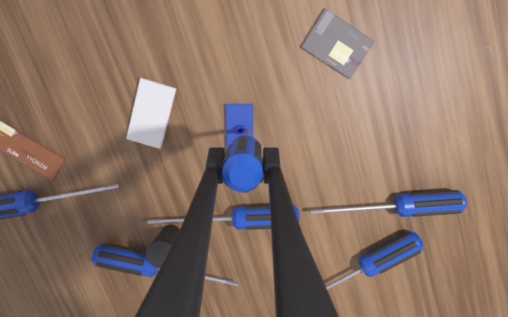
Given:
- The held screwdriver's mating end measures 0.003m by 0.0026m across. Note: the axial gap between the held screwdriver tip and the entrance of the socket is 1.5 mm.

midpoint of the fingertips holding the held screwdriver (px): (244, 156)

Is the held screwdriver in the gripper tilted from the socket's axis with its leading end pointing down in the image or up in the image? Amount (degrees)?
up, 0.1°
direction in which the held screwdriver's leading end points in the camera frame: [0.01, -0.24, 0.97]
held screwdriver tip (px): (248, 130)

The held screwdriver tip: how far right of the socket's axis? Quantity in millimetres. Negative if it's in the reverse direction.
5.5

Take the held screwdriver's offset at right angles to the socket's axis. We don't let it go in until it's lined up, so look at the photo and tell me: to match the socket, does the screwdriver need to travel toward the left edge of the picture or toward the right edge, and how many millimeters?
Toward the left edge, 5.5 mm
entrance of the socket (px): (240, 130)
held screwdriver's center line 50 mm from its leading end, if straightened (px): (247, 144)
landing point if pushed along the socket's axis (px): (248, 129)

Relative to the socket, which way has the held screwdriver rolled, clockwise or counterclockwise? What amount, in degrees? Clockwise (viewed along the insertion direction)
Hard to tell from this view: somewhere between 10.0° clockwise and 44.0° counterclockwise. A closer look or another angle would help.
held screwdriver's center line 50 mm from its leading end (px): (246, 144)
